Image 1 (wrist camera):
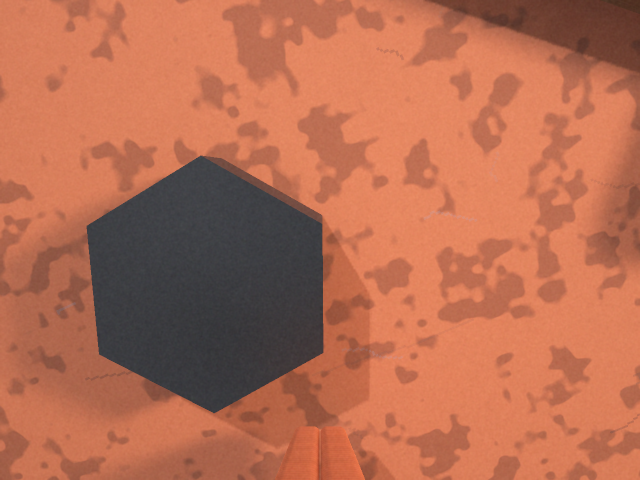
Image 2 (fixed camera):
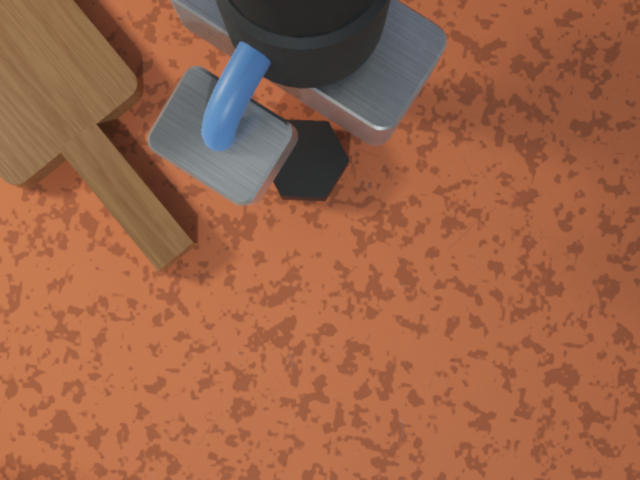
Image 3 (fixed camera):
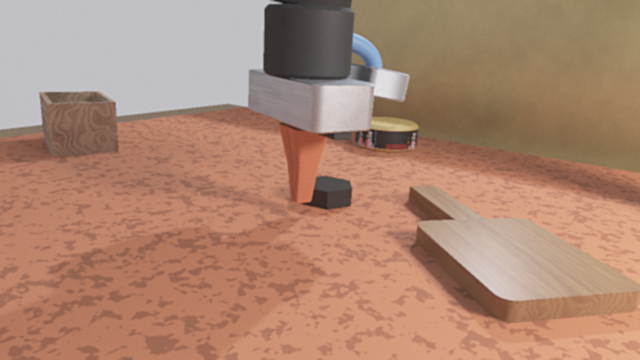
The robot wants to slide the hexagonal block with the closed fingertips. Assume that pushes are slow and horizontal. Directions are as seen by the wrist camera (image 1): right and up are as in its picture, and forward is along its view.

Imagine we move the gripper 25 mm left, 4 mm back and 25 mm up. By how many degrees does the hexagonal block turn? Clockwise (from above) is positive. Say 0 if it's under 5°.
27
